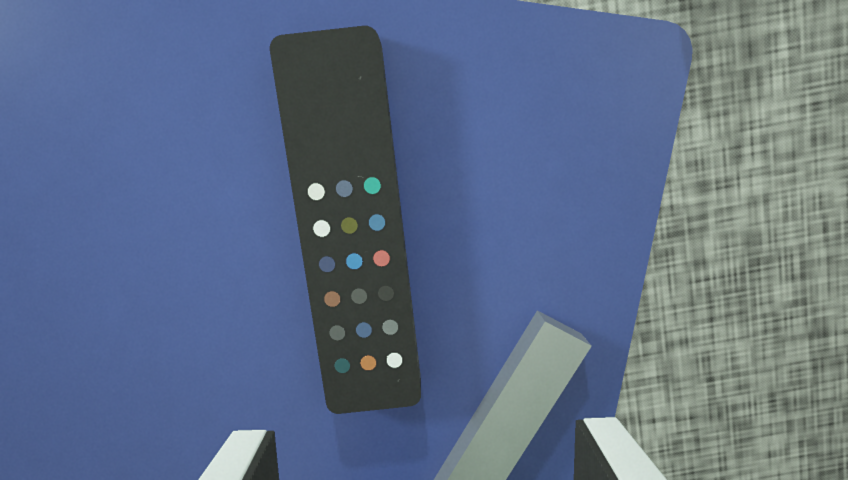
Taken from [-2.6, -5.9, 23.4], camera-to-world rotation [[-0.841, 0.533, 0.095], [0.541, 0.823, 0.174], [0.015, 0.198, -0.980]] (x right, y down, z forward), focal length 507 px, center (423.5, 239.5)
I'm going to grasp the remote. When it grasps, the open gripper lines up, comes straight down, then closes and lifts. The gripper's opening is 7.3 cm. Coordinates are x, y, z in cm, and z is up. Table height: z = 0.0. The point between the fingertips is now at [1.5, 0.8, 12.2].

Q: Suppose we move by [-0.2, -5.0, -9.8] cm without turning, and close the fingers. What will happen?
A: The fingers miss it, and close on air.

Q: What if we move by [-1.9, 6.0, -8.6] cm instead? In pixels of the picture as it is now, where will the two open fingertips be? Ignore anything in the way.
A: [450, 422] and [619, 416]
